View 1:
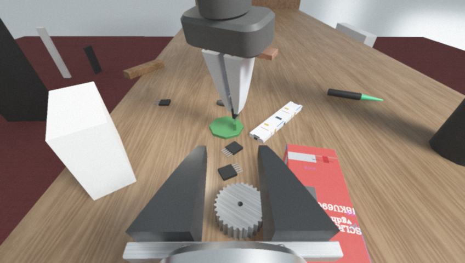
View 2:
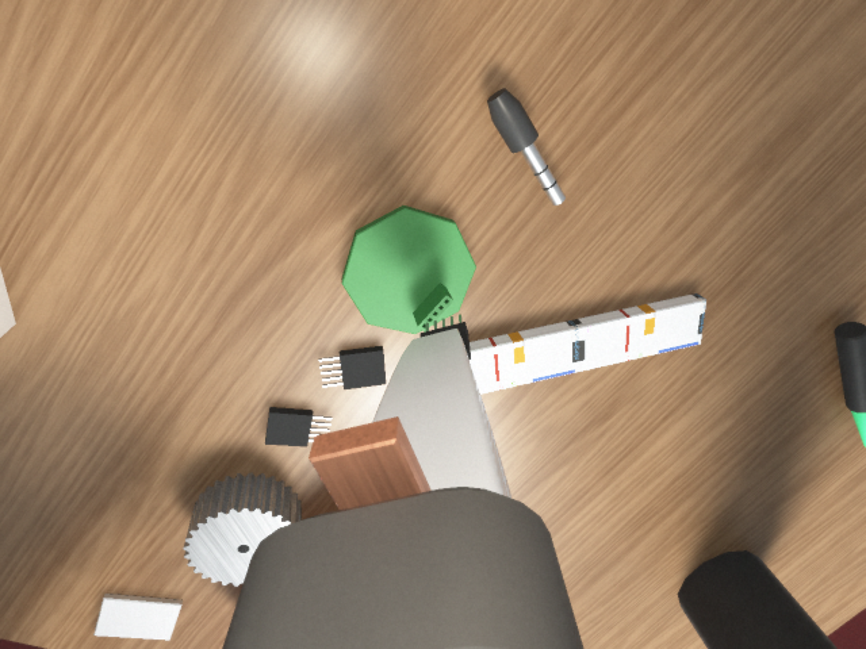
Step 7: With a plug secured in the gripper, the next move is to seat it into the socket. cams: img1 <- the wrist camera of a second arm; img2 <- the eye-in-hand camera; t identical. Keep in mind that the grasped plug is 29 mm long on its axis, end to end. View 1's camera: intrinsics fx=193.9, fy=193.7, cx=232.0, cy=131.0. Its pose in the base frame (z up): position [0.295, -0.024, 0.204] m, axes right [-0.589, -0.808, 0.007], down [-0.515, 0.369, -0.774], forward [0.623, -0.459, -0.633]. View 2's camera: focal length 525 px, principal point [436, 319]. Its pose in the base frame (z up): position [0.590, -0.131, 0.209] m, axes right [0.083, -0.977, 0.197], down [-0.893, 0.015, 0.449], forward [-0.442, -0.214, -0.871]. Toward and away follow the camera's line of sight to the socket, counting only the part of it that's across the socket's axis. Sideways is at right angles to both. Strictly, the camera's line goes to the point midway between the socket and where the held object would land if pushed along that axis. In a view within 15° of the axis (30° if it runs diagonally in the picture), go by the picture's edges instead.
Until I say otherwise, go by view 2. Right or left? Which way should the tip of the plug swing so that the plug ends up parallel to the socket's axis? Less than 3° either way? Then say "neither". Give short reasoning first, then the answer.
Tip at [443, 319]
10 mm back along its center line: [444, 332]
If it were straight, that would be at [448, 330]
The difference has a component of 5.1 px left
At about 2.53 px/mm, that's 5.1 / 2.53 = 2.0 mm
Its back end leans asin(2.0 / 10) = 12° that way, so its tip points right
Final answer: left

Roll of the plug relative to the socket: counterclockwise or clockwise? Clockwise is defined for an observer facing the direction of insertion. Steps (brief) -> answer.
Across its tip, its midline runs from [426, 323] to [461, 314]
Matched to the socket, that would run from [431, 330] to [456, 307]
So it's rolled about 31° clockwise
Final answer: clockwise

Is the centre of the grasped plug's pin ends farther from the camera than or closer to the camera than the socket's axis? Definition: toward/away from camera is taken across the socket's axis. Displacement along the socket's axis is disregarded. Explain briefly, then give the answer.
View 2: tip at [443, 319], socket at [435, 313]
View 1: tip at [237, 119], socket at [235, 120]
Let g be the gap along the axis, d the offset away from view 2's camera, and s the offset to the right in view 2
s ≈ 2.1 mm
In view 2 it looks 3.4 mm out along the axis: 0.48 g + 0.88 d - 0.01 s = 3.4
In view 1 it looks 2.5 mm out along the axis: 0.81 g - 0.26 d + 0.53 s = 2.5
Solving: g = 2.5 mm, d = 2.5 mm
Final answer: farther

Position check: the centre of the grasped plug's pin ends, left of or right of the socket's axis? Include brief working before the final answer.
Tip at [443, 319], socket at [435, 313]
Gap along the axis ≈ 2.6 mm
Pushed straight in, it lands at [442, 316]
Its miss has a component of 5.1 px right
Scale that way ≈ 2.41 px/mm
Offset = 5.1 / 2.41 = 2.1 mm
Final answer: right
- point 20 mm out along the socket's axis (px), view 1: [235, 110]
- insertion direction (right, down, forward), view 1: [-0.01, 0.77, 0.63]
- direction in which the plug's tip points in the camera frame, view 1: [0.09, 0.64, 0.76]
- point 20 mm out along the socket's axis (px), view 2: [445, 337]
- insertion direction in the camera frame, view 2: [-0.20, -0.45, 0.87]
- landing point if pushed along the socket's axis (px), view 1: [237, 120]
